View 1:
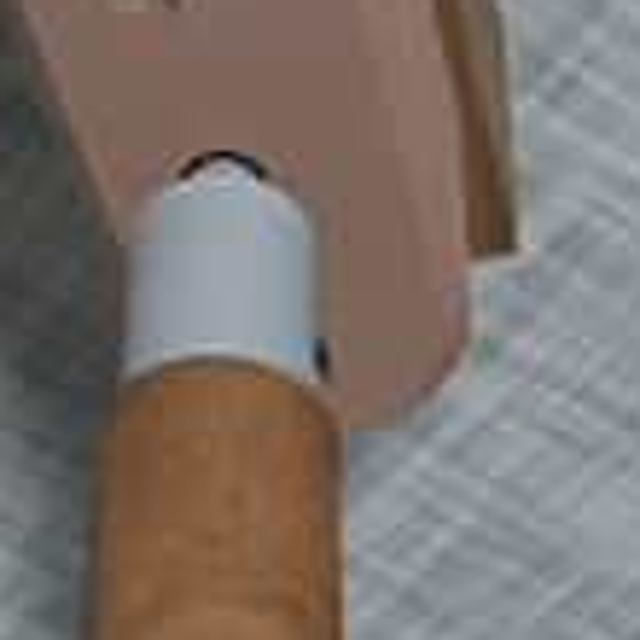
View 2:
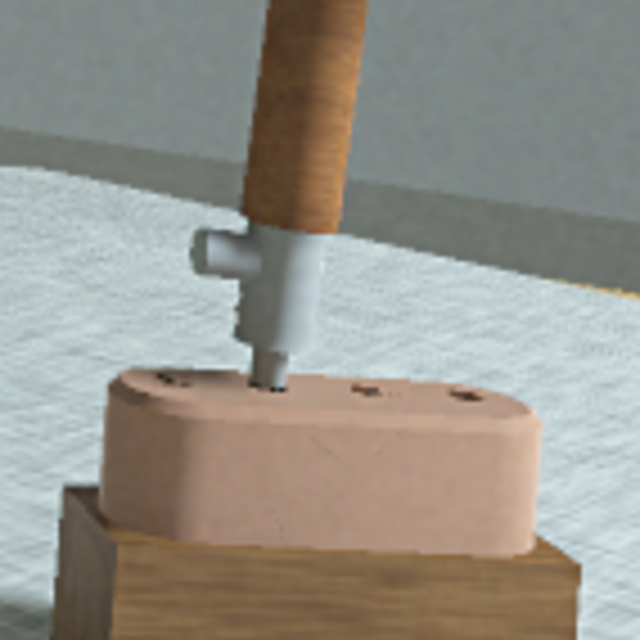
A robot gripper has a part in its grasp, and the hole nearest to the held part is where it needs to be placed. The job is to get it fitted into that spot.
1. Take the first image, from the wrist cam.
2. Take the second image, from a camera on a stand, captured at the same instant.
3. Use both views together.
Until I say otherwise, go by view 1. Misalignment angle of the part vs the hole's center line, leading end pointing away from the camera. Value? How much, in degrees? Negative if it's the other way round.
3
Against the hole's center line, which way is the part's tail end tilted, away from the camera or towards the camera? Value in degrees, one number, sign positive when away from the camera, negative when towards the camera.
-3
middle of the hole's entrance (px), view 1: (224, 189)
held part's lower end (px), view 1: (223, 193)
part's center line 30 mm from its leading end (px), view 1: (214, 574)
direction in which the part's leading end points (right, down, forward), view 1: [-0.01, -0.80, 0.59]
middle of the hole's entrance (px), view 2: (267, 385)
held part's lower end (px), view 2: (266, 383)
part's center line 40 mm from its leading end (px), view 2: (307, 78)
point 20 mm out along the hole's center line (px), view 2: (278, 231)
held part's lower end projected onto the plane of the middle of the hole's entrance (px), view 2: (266, 385)
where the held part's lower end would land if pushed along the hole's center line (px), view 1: (224, 190)
